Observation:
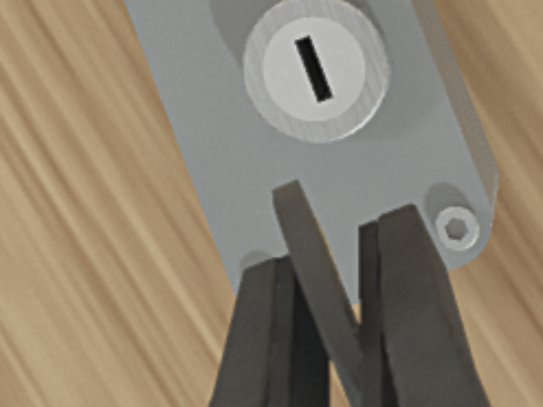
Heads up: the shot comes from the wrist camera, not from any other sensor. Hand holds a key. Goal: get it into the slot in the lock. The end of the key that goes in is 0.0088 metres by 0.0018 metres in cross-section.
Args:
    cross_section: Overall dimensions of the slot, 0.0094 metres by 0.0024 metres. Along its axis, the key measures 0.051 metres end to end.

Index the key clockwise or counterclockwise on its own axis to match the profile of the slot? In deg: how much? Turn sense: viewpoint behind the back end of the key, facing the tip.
2 degrees clockwise
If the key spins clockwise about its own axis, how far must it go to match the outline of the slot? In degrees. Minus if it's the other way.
2
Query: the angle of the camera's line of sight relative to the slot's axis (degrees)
13
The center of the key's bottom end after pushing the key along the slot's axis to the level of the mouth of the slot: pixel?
(344, 203)
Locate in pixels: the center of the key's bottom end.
(320, 245)
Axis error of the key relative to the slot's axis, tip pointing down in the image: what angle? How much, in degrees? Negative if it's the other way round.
5
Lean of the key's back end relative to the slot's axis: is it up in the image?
yes
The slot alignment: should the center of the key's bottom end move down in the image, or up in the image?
up
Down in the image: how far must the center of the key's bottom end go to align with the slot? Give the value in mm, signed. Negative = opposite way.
-18.8
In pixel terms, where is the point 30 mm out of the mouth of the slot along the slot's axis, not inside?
(275, 107)
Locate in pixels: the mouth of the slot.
(313, 69)
